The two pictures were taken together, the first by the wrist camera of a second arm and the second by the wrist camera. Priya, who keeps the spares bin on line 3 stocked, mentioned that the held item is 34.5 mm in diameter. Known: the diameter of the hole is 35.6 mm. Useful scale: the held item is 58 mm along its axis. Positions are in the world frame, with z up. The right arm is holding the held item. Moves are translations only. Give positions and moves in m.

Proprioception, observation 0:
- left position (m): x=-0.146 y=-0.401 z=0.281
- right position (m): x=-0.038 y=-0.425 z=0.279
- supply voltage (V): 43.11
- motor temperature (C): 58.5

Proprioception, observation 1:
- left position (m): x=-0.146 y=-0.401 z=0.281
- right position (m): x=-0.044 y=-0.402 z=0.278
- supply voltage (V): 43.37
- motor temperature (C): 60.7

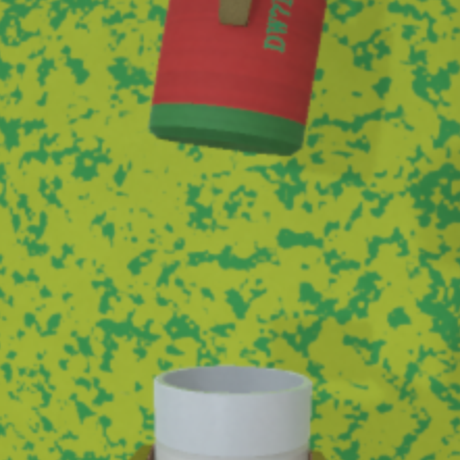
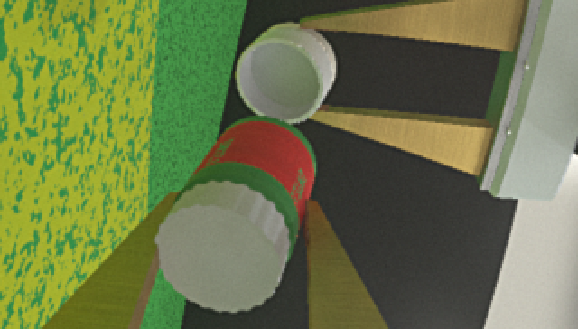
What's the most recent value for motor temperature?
60.7 C
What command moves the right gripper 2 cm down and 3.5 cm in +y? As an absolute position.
x=-0.044 y=-0.367 z=0.258
